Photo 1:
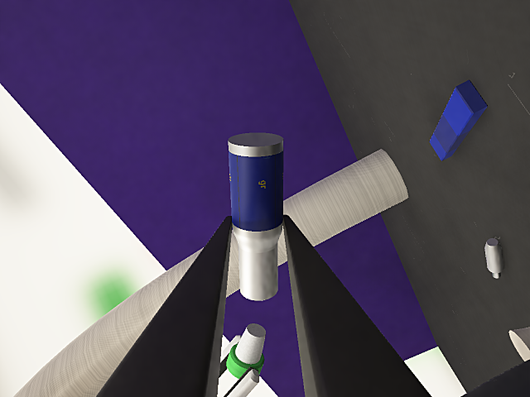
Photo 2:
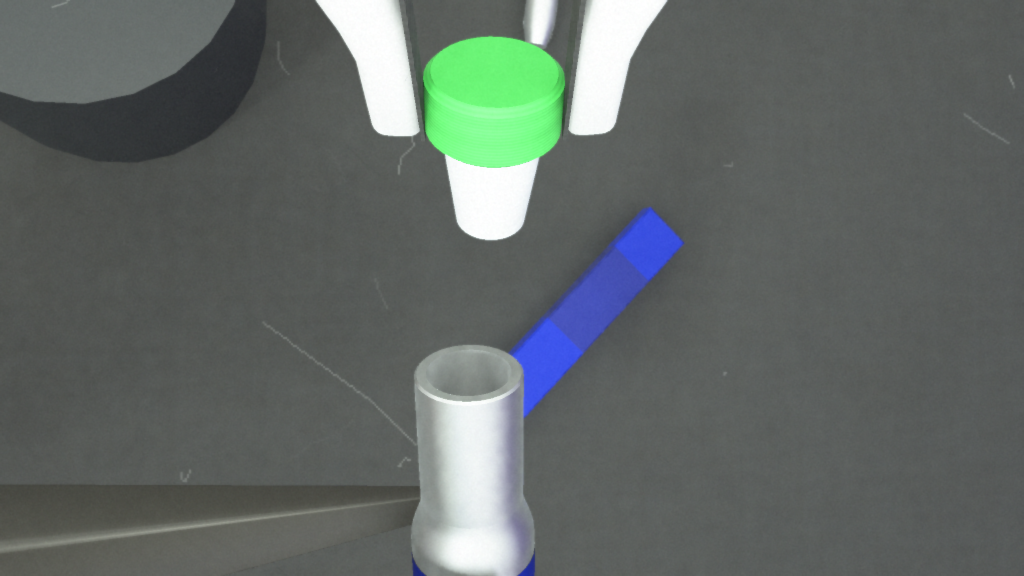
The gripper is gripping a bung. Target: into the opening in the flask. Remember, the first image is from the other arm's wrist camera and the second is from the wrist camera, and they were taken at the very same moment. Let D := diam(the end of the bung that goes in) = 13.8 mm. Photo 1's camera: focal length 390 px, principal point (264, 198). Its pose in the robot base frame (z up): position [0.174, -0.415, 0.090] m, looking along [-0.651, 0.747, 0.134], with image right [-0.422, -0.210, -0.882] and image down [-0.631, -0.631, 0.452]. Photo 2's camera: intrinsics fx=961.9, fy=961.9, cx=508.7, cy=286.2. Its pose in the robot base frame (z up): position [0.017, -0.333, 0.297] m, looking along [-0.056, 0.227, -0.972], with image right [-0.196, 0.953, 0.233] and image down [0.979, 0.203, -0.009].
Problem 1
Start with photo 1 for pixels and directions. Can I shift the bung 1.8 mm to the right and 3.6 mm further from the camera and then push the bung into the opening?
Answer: No. That move goes the wrong way. Swing the bung's rear end 18° to the right and 3° further from the camera, pivoting on its tip. Move the bung 1.8 mm to the right and 3.6 mm nearer to the camera. Then push it straight in.
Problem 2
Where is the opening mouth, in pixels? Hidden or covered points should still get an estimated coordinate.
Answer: (258, 289)
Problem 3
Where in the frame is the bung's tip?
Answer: (256, 330)
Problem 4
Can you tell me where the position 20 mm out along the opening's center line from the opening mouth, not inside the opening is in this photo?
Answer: (259, 321)
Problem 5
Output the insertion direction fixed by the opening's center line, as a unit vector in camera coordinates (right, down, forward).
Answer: [-0.01, -0.92, -0.39]
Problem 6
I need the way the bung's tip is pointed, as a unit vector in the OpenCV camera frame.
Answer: [0.29, -0.90, -0.32]
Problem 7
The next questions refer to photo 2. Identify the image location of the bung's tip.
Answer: (490, 216)
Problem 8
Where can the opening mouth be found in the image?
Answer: (468, 371)
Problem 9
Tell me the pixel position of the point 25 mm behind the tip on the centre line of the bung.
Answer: (494, 77)
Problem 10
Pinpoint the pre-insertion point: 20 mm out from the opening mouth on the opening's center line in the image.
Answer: (466, 265)
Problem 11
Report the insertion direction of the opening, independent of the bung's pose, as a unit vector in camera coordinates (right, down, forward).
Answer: [0.00, 0.89, 0.46]
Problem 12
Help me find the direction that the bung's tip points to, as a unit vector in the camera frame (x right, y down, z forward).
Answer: [-0.04, 0.70, 0.71]
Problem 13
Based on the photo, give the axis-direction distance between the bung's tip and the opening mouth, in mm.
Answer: 28.6 mm
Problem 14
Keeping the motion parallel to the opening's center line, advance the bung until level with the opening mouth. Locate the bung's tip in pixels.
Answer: (492, 373)
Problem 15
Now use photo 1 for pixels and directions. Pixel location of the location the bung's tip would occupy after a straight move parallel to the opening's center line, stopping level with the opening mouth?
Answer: (255, 284)
